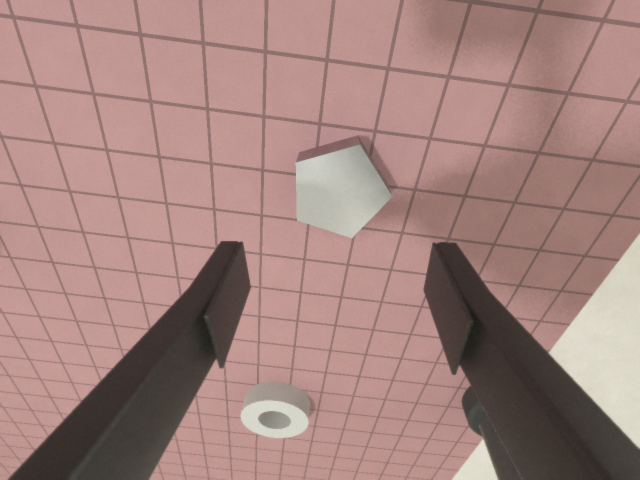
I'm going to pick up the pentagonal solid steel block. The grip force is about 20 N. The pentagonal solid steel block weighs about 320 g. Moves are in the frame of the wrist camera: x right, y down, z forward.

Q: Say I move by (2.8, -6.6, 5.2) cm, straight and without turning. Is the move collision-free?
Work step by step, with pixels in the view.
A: Path of the gripper's tip: (336, 266) to (382, 138)
Height above the table: 8.7 cm to 0.6 cm
After 7.5 cm, a finger hits the pentagonal solid steel block at (309, 173).
Answer: No

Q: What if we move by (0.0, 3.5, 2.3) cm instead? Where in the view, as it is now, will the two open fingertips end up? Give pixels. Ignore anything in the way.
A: (258, 337) and (410, 340)

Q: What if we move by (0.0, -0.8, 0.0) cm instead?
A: (247, 244) and (427, 245)

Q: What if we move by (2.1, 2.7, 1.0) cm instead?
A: (301, 327) and (469, 331)

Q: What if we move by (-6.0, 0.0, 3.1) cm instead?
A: (138, 260) and (280, 261)

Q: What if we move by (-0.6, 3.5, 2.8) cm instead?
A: (248, 333) and (395, 336)

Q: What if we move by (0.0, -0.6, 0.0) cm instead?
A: (247, 249) and (427, 250)

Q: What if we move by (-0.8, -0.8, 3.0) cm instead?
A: (244, 243) and (389, 244)

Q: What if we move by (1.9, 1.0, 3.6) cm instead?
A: (300, 279) and (441, 280)
